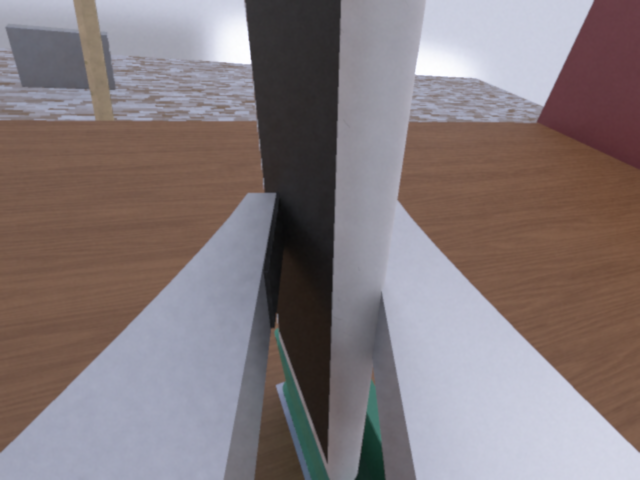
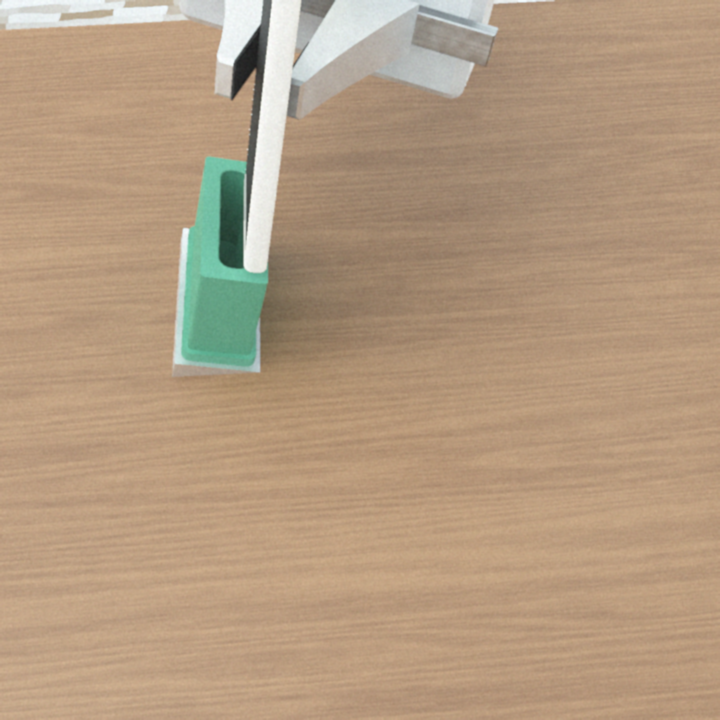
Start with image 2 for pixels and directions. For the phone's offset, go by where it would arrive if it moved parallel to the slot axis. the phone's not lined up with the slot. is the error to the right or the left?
to the right

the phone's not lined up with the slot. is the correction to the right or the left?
to the left

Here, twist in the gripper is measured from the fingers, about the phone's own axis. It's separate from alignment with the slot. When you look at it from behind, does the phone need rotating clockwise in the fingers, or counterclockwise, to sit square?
clockwise

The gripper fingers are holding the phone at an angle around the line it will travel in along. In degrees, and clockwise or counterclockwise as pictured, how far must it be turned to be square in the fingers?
21 degrees, clockwise

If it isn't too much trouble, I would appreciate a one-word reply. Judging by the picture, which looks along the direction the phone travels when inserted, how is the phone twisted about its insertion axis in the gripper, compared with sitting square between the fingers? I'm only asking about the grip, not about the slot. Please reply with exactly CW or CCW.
CCW

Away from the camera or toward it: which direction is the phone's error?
Toward the camera.

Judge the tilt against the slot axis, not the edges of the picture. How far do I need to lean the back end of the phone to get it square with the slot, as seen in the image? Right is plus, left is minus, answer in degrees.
4°

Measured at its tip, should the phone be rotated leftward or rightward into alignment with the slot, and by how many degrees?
Leftward, 4°

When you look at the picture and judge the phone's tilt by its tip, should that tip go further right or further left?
The tip should go further left.
